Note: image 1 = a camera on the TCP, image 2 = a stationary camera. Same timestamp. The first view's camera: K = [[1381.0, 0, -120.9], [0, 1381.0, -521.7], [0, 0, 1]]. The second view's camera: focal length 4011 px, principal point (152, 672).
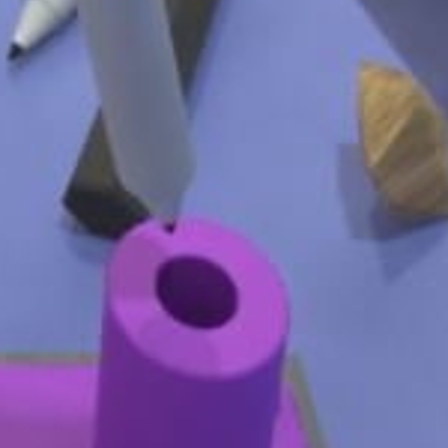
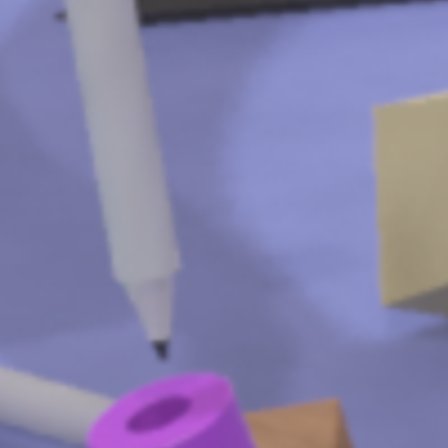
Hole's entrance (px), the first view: (196, 290)
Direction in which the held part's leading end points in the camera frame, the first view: [0.23, 0.85, 0.46]
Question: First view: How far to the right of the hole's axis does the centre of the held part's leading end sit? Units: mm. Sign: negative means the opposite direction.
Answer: -3.6
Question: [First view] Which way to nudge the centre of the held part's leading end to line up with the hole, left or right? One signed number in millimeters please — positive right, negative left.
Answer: 3.6
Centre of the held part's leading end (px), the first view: (170, 230)
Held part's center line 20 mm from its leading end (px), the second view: (138, 216)
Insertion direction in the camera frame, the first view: [0.00, 0.93, 0.36]
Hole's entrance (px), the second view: (157, 413)
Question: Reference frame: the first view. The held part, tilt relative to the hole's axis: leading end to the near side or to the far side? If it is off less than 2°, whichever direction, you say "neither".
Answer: Far side
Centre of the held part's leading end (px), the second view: (163, 360)
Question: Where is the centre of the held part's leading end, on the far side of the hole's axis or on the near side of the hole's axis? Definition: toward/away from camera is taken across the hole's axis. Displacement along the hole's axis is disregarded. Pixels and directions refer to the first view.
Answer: Far side
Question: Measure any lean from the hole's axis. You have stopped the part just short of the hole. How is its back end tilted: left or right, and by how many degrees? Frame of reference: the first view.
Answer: Left, 11°
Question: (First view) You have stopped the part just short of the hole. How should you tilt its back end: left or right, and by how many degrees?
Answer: Right, 11°
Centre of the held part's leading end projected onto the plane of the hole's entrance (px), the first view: (165, 276)
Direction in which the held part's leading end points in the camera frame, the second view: [0.17, 0.93, 0.31]
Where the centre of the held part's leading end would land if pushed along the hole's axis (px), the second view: (183, 407)
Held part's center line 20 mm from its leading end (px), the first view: (145, 120)
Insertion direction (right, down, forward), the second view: [0.35, 0.81, 0.46]
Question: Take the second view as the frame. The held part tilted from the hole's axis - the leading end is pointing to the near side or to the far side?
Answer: Near side
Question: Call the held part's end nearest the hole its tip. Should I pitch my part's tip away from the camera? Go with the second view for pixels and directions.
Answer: Yes.
